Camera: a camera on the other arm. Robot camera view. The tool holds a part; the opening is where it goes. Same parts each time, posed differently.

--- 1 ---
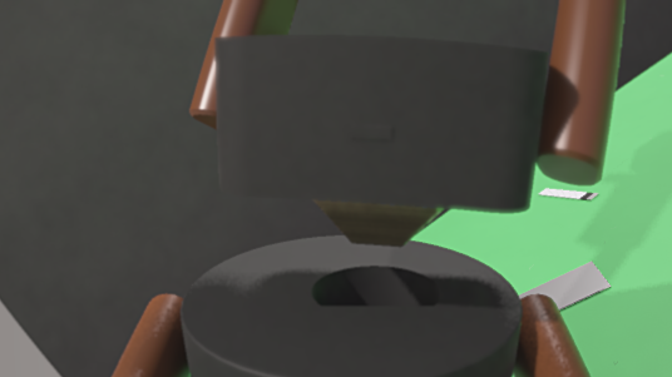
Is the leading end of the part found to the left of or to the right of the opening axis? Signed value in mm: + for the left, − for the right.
0
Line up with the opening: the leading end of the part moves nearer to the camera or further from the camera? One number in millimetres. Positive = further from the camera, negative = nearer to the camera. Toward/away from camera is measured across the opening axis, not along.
0
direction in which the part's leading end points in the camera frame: [-0.03, 0.87, 0.50]

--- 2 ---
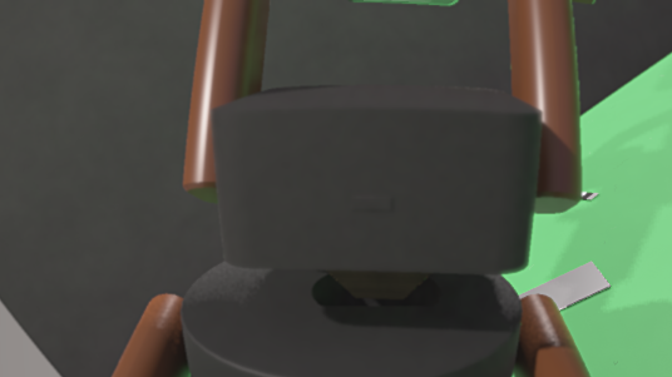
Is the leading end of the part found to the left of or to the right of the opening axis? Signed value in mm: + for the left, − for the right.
-1
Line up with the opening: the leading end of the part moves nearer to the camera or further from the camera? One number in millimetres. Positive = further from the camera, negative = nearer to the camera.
2
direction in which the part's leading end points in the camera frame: [0.01, 0.87, 0.49]

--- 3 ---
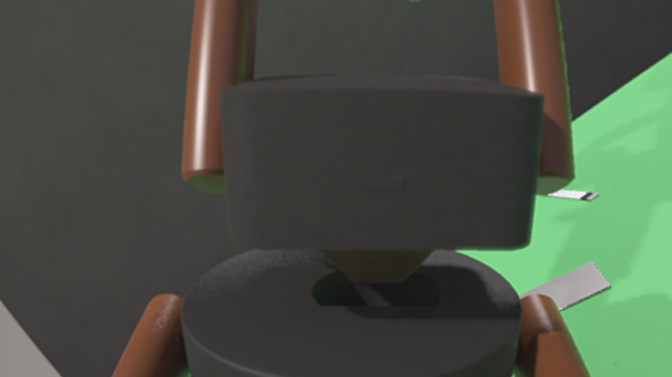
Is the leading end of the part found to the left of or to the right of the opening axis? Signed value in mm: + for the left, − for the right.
0
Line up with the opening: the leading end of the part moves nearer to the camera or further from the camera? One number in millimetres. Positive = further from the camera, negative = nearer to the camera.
0
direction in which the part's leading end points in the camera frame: [0.00, 0.88, 0.48]

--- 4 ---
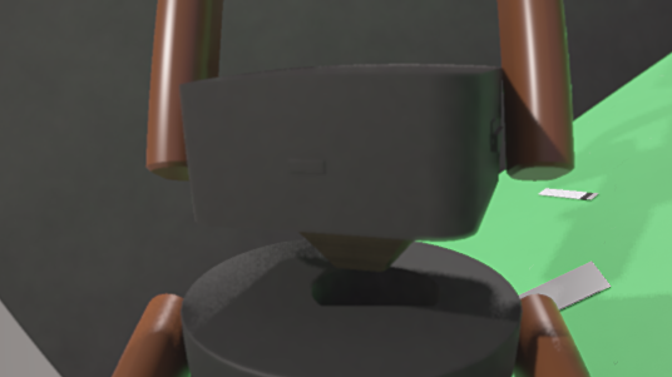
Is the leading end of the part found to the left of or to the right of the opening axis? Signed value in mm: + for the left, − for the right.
3
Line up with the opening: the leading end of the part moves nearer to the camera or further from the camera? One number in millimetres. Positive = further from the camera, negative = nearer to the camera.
-1
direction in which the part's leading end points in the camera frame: [0.03, 0.88, 0.48]

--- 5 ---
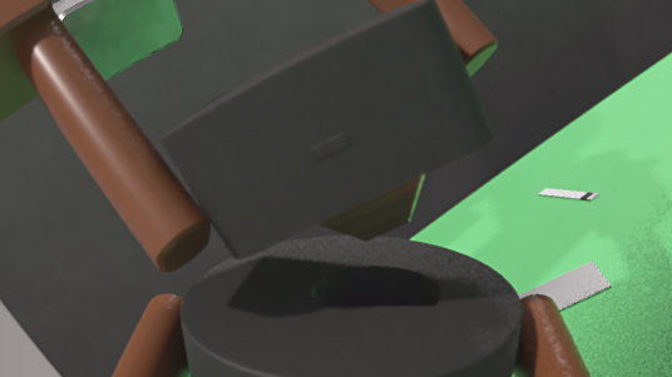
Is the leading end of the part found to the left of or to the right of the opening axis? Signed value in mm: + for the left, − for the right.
-2
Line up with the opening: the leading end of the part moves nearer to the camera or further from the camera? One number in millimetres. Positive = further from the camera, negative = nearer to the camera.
-7
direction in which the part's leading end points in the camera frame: [0.44, 0.76, 0.49]

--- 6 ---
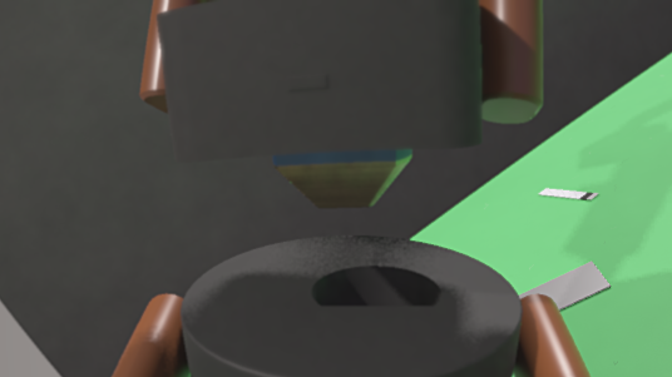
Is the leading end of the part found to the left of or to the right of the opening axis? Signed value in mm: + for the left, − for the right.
6
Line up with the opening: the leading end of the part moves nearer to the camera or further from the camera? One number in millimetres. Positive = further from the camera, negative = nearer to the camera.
-1
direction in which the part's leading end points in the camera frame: [0.06, 0.88, 0.48]

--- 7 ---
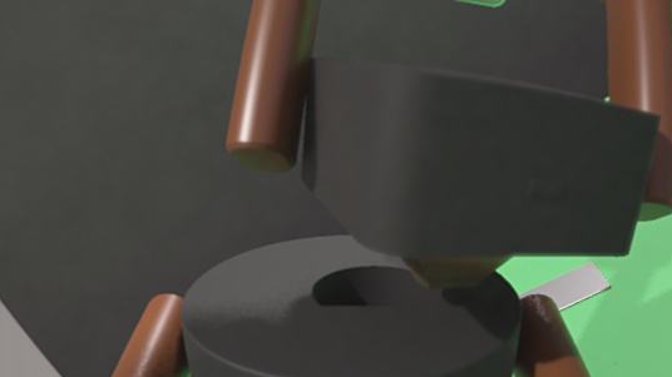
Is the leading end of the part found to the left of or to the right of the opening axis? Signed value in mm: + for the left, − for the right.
-13
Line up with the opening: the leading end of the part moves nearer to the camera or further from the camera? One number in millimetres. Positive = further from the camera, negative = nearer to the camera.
5
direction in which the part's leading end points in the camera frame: [-0.09, 0.87, 0.48]

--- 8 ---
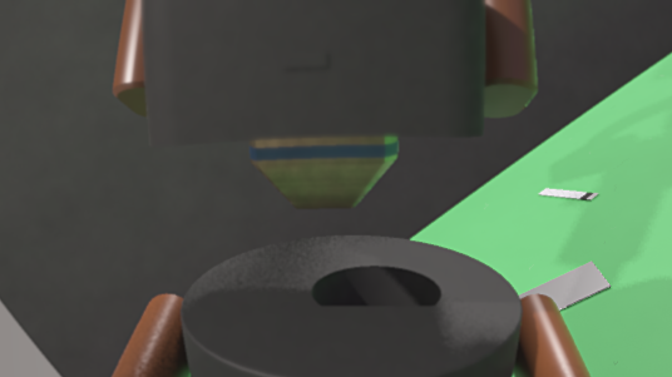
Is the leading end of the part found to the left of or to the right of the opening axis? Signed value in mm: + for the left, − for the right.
9
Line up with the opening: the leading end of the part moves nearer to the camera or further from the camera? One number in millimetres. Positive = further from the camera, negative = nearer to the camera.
5
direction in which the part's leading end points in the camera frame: [0.02, 0.90, 0.43]
